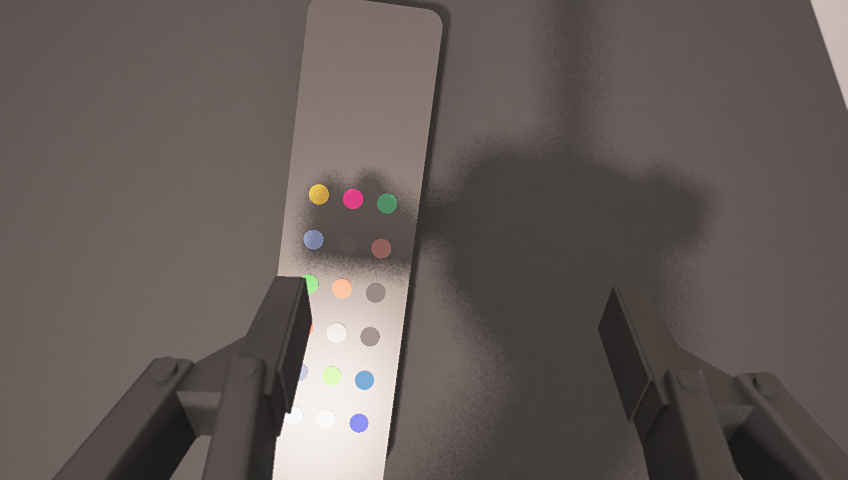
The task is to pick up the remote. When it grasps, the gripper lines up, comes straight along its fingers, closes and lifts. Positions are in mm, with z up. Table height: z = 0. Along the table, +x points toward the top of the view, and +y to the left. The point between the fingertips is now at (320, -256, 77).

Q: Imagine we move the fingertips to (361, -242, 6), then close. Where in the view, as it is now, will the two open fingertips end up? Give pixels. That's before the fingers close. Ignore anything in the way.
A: (310, 154) and (503, 160)

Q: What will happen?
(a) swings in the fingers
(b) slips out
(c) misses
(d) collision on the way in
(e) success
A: d
